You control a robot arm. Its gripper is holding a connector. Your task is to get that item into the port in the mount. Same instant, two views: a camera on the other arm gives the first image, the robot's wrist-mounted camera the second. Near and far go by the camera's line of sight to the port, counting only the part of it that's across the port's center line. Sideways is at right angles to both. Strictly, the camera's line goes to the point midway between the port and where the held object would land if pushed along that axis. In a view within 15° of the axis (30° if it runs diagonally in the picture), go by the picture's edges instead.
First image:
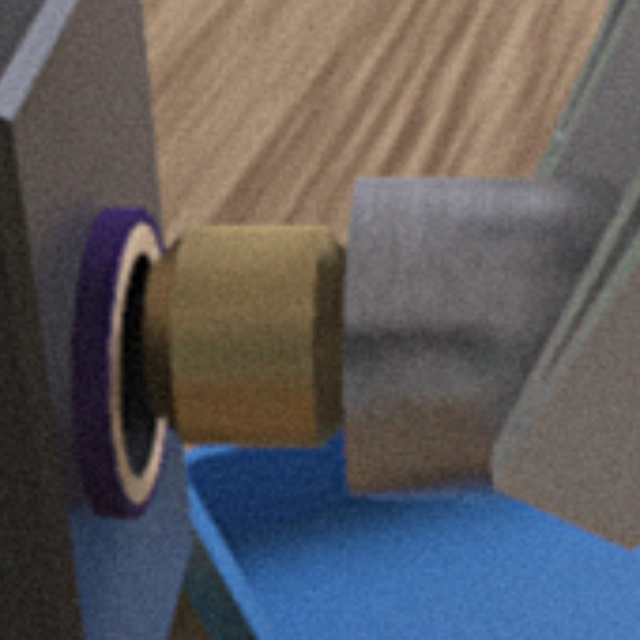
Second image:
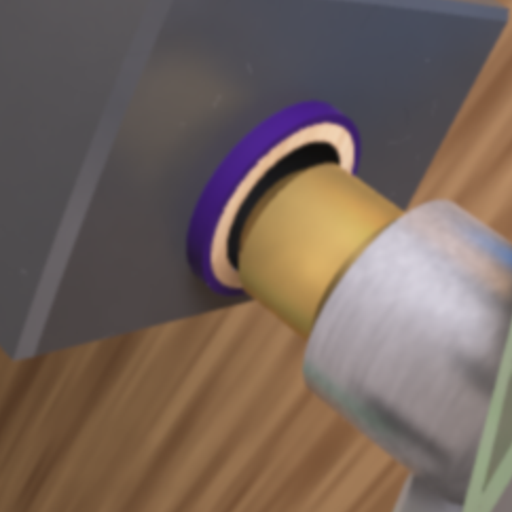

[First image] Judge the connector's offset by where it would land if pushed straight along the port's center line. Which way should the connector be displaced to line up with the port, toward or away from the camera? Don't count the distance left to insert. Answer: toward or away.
away
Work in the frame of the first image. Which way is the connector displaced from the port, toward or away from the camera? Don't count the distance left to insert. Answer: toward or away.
toward
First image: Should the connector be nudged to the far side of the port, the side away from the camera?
Yes
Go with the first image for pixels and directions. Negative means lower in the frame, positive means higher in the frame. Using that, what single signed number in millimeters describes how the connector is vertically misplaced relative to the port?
+2 mm
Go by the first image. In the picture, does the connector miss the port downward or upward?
It misses upward in the picture.
